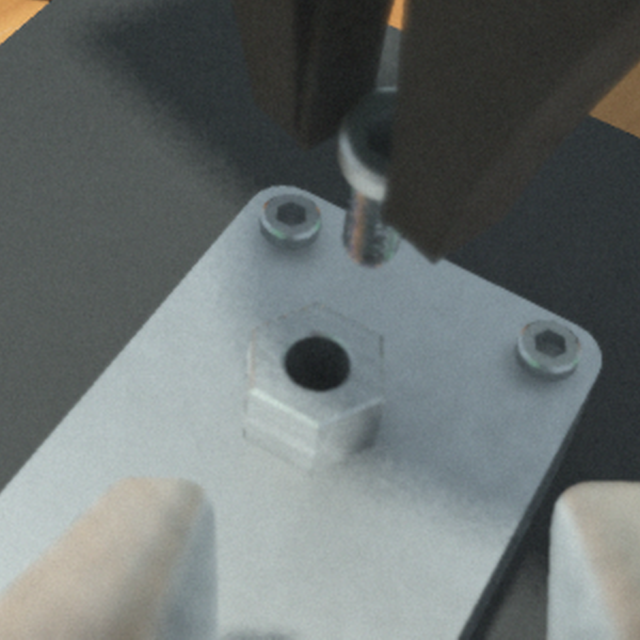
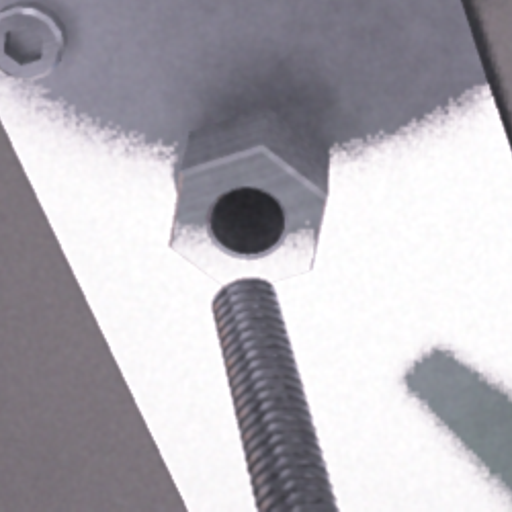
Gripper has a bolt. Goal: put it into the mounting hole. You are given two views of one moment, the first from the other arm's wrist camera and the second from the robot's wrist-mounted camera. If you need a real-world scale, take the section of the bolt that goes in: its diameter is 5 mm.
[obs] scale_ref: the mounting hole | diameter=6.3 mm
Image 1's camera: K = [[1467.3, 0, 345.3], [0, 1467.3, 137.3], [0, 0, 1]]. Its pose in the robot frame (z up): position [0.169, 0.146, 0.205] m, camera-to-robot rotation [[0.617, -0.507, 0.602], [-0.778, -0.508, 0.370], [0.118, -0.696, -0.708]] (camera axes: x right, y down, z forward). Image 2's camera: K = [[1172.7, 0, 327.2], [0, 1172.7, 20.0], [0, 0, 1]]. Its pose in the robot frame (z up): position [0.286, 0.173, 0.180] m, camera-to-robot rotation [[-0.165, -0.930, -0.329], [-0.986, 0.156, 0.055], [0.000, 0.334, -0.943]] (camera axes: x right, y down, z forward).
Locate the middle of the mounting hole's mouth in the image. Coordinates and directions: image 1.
(318, 361)
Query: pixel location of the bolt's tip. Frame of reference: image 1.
(370, 241)
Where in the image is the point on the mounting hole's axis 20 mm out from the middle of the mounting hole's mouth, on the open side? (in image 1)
(343, 220)
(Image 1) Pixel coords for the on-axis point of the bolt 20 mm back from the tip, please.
(388, 160)
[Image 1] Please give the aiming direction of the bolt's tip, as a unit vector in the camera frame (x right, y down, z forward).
[-0.05, 0.37, 0.93]
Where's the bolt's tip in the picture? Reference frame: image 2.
(243, 298)
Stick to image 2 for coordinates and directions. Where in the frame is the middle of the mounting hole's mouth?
(247, 224)
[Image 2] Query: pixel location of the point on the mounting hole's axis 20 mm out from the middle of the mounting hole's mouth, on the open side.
(228, 370)
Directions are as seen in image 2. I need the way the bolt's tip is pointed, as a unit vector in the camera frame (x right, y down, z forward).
[-0.25, -0.59, 0.77]
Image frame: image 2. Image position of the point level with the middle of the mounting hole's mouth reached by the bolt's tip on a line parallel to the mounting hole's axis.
(256, 191)
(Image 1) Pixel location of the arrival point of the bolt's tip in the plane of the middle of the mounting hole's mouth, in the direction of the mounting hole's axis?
(348, 350)
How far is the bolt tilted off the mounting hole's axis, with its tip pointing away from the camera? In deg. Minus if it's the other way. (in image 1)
23
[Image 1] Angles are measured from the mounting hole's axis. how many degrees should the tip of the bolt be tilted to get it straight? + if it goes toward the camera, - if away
+23°
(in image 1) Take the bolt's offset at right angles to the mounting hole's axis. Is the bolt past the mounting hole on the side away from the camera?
Yes
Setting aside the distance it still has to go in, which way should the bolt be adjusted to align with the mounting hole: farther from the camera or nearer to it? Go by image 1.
Nearer
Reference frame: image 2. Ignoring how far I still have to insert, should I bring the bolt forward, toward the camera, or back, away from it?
I should bring it back.
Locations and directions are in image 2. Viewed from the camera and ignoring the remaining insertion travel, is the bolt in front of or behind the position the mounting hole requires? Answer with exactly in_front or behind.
in_front
